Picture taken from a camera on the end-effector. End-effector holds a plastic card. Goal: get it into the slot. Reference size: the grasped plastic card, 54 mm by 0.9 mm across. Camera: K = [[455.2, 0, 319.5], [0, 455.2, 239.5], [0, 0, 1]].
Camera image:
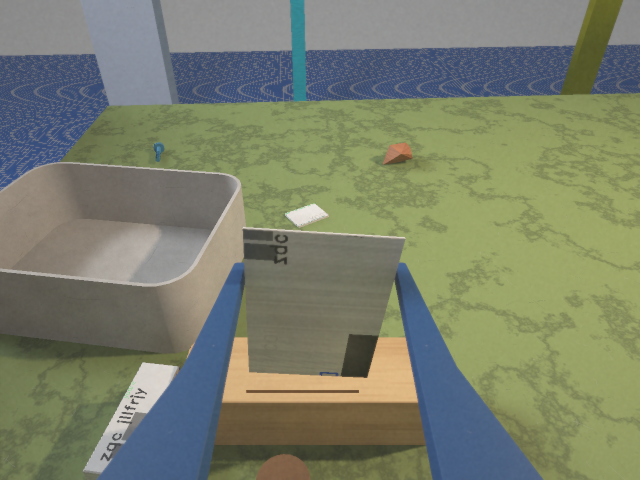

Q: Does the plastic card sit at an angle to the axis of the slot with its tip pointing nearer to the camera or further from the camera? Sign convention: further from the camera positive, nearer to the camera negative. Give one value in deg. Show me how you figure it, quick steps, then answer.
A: Tip at (308,374)
50 mm back along its center line: (316,303)
If it were straight, that would be at (306,294)
The difference has a component of 8.9 px nearer to the camera
At about 1.8 px/mm, that's 8.9 / 1.8 = 4.9 mm
Its top leans asin(4.9 / 50) = 6° that way, so its tip points further from the camera
Answer: 6

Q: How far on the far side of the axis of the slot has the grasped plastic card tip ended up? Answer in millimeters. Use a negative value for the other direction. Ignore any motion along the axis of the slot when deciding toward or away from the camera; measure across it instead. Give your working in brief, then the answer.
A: Tip at (308,374), slot at (302,391)
Gap along the axis ≈ 16.9 mm
Pushed straight in, it lands at (309,396)
Its miss has a component of 5.7 px nearer to the camera
Scale that way ≈ 1.8 px/mm
Offset = 5.7 / 1.8 = 3.2 mm
Answer: -3.2

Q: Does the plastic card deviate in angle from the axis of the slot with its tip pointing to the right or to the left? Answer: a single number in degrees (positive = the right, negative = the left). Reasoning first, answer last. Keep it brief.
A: Tip at (308,374)
50 mm back along its center line: (316,303)
If it were straight, that would be at (306,294)
The difference has a component of 9.6 px to the right
At about 2.58 px/mm, that's 9.6 / 2.58 = 3.7 mm
Its top leans asin(3.7 / 50) = 4° that way, so its tip points to the left
Answer: -4

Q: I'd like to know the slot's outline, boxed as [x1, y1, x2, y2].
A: [247, 389, 357, 392]

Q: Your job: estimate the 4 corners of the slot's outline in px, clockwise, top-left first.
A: (247,389), (357,389), (357,392), (247,392)

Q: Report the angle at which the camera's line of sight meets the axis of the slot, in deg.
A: 35°

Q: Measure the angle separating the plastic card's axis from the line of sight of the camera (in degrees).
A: 32°

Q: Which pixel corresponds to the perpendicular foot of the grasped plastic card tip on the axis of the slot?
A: (301,369)

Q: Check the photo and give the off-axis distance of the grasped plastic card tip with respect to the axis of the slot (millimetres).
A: 4.4 mm
